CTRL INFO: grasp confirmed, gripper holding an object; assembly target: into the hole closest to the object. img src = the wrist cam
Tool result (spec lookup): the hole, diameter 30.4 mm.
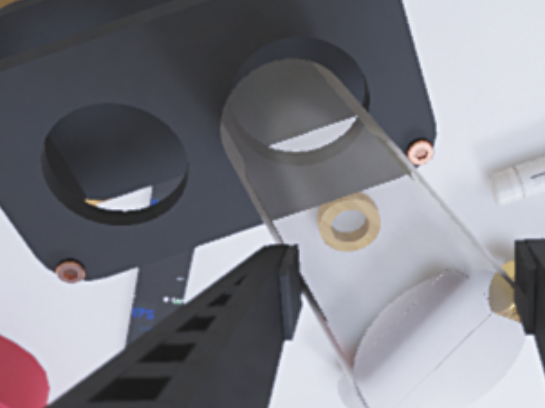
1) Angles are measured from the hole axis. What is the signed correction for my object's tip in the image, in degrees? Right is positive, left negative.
12°

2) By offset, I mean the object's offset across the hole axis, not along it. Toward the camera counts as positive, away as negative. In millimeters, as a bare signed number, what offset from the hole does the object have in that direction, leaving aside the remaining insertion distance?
-1.3

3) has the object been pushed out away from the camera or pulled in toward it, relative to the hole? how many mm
pushed out away from the camera, 1.3 mm

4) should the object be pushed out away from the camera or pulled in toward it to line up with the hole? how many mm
pulled in toward the camera, 1.3 mm

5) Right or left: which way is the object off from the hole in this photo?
It's off to the left.
